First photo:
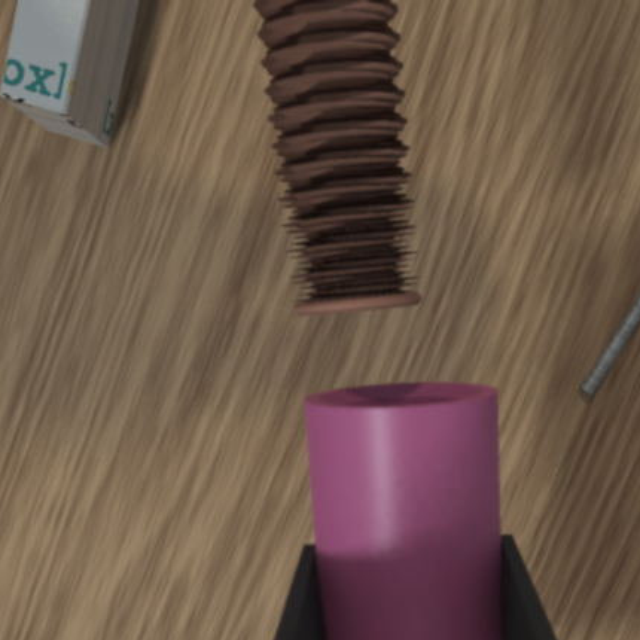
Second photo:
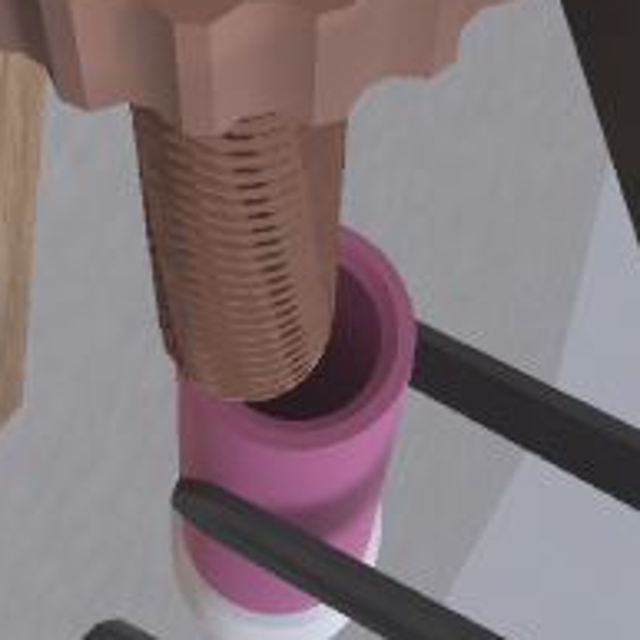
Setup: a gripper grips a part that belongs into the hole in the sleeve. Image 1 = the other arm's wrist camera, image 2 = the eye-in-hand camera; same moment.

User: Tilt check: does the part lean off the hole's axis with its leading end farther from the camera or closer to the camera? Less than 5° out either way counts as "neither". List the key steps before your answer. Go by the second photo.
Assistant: Leading end at (246, 317)
50 mm back along its center line: (240, 143)
If it were straight, that would be at (255, 124)
The difference has a component of 19.7 px closer to the camera
At about 9.8 px/mm, that's 19.7 / 9.8 = 2.0 mm
Its back end leans asin(2.0 / 50) = 2° that way, so its leading end points farther from the camera
Final answer: neither
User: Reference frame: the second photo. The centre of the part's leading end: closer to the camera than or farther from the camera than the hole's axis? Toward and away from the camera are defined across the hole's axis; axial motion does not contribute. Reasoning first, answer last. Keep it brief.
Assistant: The second photo: leading end at (246, 317), hole at (295, 328)
The first photo: leading end at (358, 310), hole at (400, 393)
Let g be the gap along the axis, d the offset away from the second photo's camera, and s the offset to the right in the second photo
s ≈ -5.9 mm
In the second photo it looks 0.5 mm out along the axis: 0.35 g + 0.94 d + 0.03 s = 0.5
In the first photo it looks 12.7 mm out along the axis: 0.99 g + 0.05 d - 0.12 s = 12.7
Solving: g = 12.3 mm, d = -3.9 mm
Final answer: Closer
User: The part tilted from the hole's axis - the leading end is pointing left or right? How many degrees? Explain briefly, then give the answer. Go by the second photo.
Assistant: Leading end at (246, 317)
50 mm back along its center line: (240, 143)
If it were straight, that would be at (255, 124)
The difference has a component of 13.6 px left
At about 10.62 px/mm, that's 13.6 / 10.62 = 1.3 mm
Its back end leans asin(1.3 / 50) = 1° that way, so its leading end points right
Final answer: 1° right
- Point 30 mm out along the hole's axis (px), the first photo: (390, 178)
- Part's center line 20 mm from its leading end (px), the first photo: (343, 167)
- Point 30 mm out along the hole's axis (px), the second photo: (306, 228)
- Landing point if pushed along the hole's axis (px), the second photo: (244, 355)
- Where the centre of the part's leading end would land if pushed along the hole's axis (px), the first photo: (363, 392)
